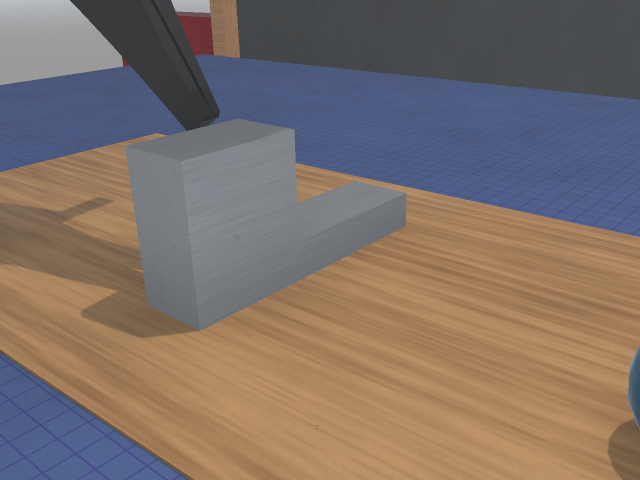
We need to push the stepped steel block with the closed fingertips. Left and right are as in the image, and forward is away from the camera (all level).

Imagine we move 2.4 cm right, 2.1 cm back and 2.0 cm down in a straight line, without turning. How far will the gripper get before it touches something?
About 0.3 cm
